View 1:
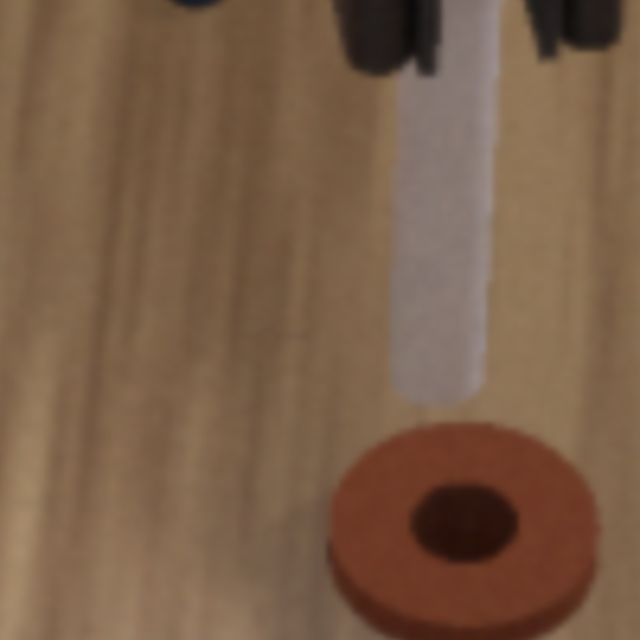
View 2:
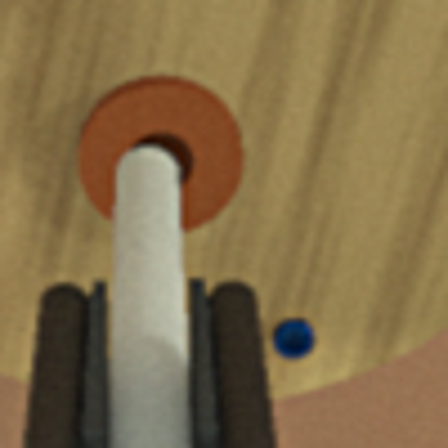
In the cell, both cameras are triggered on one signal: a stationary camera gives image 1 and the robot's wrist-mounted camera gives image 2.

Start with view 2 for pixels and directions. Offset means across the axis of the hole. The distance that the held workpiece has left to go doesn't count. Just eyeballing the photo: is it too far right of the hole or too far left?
It's too far left.
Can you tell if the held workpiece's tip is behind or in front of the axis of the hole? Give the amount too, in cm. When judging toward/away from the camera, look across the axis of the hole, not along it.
0.36 cm in front
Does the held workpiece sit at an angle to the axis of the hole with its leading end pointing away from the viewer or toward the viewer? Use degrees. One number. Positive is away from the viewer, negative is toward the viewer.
0
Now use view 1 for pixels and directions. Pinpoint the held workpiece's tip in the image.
[436, 372]
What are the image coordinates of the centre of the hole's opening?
[464, 522]
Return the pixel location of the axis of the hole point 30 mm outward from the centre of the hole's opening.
[478, 197]
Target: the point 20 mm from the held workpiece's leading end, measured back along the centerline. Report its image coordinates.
[444, 150]
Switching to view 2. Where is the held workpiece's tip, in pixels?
[146, 175]
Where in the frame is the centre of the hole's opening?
[160, 162]
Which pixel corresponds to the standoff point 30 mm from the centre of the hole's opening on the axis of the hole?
[165, 304]
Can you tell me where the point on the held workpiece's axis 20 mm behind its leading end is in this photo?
[148, 273]
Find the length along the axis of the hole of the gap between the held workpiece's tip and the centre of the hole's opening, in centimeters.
1.07
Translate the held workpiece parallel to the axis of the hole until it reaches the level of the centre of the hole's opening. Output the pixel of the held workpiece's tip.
[146, 131]
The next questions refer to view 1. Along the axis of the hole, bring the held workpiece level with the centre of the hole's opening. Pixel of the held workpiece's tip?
[431, 484]
